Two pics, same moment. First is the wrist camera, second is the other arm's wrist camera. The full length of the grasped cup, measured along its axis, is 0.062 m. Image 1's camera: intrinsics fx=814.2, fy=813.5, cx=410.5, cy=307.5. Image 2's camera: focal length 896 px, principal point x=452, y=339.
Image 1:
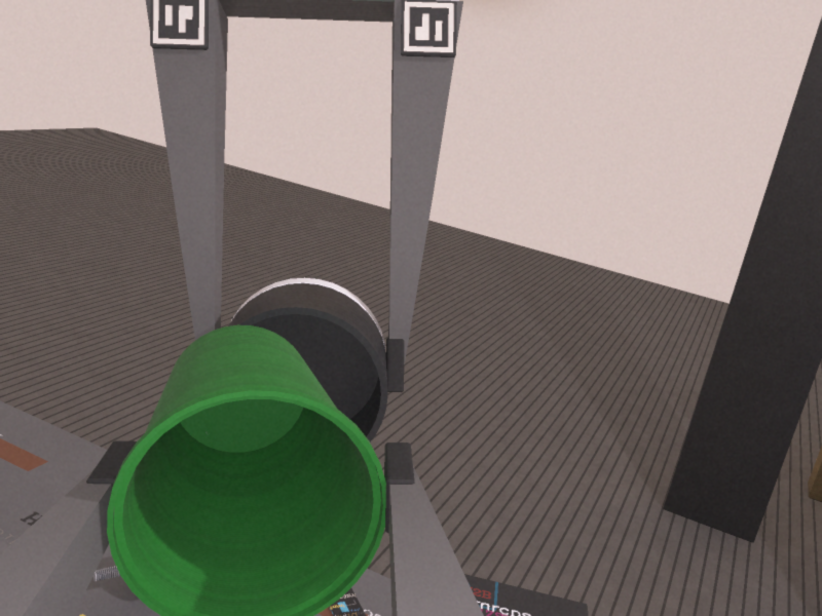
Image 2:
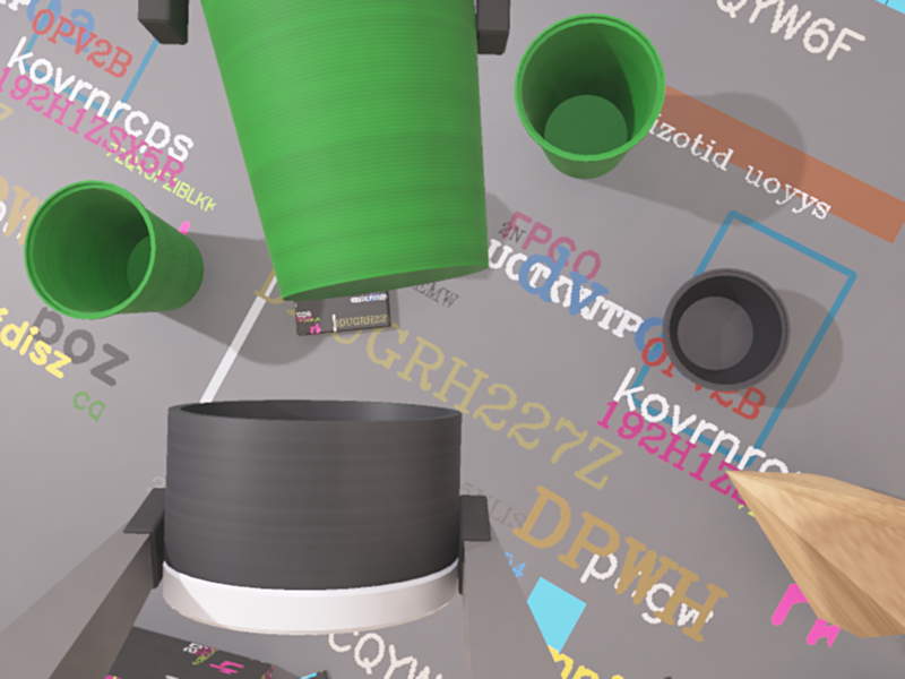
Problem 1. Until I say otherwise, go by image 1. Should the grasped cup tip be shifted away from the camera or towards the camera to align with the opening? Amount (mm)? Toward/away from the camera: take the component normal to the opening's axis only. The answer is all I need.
away, 6 mm

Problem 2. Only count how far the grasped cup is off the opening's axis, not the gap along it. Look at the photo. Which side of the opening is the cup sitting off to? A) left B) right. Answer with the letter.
A

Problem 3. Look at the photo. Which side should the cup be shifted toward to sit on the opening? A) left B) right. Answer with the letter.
B

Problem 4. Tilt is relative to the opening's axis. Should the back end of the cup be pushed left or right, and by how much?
Left, 10°

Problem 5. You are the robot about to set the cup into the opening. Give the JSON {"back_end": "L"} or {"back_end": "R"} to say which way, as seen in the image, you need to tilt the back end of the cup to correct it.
{"back_end": "L"}
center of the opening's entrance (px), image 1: x=296, y=394
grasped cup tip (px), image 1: x=240, y=391
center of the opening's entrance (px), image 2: x=318, y=409
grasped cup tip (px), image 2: x=386, y=283
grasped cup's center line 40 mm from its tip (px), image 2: x=349, y=54
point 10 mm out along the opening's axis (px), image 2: x=319, y=354
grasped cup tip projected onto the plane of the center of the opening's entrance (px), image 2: x=383, y=415
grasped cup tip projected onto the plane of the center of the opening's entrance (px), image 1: x=252, y=360

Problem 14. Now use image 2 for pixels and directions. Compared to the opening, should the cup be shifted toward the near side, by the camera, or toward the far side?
Toward the far side, 11 mm.

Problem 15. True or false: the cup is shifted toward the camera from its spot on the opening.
True

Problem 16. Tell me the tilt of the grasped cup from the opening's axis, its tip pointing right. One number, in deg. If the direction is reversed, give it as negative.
+11
